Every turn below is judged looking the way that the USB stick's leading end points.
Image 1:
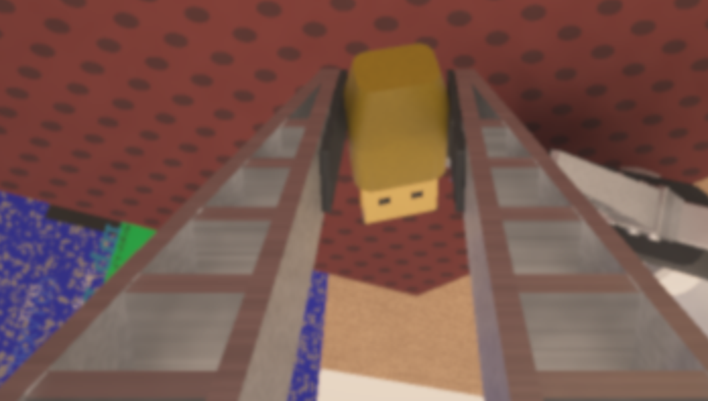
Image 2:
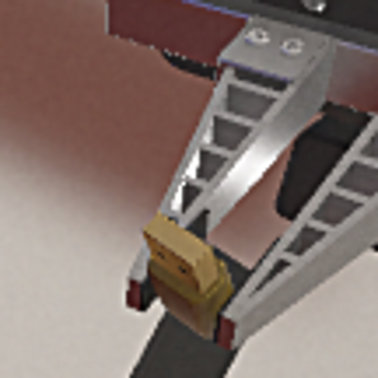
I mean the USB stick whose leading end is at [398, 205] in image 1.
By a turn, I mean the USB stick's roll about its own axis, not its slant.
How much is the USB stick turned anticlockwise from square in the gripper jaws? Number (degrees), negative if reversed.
+13
